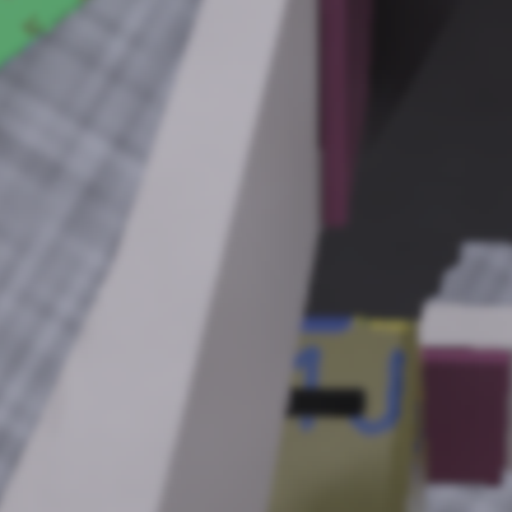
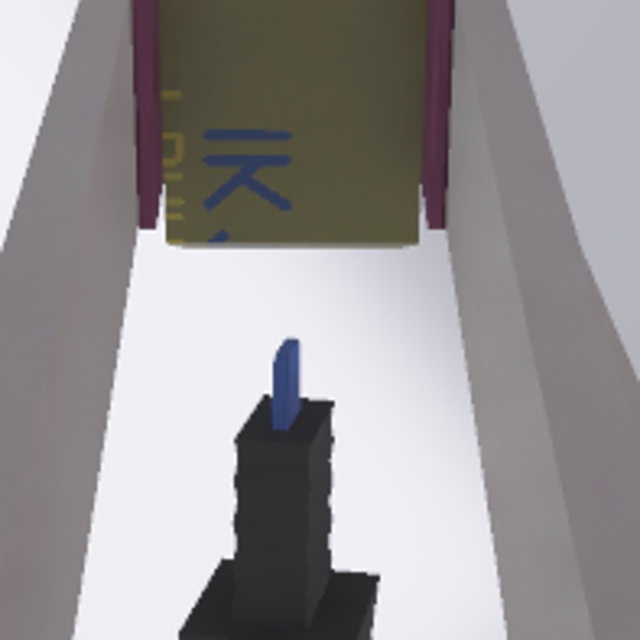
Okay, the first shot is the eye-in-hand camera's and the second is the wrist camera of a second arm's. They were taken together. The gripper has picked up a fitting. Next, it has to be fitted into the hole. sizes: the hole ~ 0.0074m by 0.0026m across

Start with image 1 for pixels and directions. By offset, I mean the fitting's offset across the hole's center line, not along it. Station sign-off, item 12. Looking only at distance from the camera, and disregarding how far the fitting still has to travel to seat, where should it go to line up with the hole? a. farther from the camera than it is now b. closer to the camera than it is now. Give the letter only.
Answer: a

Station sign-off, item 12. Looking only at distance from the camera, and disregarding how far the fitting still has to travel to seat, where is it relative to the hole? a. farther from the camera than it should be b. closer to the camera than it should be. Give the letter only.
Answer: b

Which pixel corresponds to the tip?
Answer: (306, 323)

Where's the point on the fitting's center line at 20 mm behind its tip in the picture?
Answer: (388, 185)

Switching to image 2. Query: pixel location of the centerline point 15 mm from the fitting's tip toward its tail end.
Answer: (284, 492)

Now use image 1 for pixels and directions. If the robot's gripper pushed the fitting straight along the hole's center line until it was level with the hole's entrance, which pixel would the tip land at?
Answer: (317, 428)

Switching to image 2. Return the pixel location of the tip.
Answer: (287, 346)

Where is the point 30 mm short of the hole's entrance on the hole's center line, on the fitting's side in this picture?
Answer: (263, 455)

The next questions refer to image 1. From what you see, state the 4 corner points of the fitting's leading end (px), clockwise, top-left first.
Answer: (272, 314), (339, 316), (341, 332), (273, 331)

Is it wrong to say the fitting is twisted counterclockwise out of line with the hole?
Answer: No

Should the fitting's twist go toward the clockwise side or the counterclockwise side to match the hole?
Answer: clockwise

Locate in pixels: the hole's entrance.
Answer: (320, 402)

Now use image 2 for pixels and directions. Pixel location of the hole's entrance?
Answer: (262, 211)

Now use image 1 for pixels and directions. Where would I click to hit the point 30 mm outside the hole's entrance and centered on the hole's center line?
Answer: (300, 196)

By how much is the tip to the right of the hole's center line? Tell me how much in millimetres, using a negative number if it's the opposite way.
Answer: -0.5

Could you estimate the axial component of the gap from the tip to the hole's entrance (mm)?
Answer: 16.2

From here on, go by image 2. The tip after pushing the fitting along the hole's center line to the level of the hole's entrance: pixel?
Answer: (287, 211)
